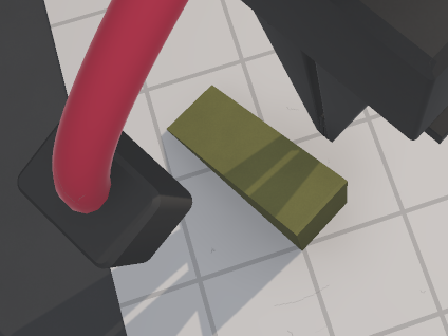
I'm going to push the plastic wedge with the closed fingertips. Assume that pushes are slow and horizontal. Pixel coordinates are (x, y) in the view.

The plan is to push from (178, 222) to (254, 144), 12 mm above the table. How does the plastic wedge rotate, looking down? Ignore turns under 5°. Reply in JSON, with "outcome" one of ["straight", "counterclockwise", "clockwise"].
{"outcome": "clockwise"}
